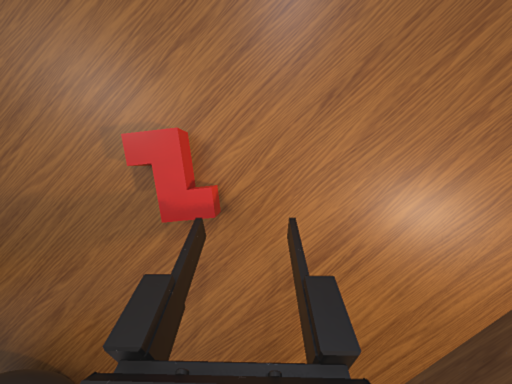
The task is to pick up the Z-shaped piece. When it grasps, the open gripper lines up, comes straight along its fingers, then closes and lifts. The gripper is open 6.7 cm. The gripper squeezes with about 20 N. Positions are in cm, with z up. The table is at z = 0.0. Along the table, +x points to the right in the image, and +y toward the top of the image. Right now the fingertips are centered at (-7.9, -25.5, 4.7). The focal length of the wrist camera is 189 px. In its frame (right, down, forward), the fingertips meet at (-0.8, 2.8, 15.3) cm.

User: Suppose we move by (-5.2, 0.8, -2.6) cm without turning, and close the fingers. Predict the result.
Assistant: It's held firmly, and lifts cleanly.

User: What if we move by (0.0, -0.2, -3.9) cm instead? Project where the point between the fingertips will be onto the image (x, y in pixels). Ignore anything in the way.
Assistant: (249, 215)

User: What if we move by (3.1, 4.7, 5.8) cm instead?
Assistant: (301, 168)

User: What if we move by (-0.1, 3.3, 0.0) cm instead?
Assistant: (244, 186)

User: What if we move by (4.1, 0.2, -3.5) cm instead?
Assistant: (290, 213)
